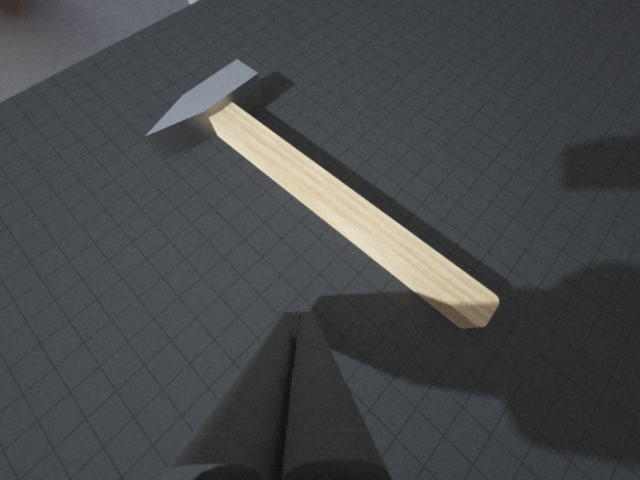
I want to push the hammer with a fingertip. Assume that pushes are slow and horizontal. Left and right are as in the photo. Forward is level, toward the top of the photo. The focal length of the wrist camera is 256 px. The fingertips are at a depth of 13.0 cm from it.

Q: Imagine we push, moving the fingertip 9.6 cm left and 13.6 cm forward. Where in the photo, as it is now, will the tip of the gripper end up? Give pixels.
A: [166, 119]

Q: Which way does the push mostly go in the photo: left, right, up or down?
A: up

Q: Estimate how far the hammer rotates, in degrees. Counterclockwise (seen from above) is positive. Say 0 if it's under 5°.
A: -28
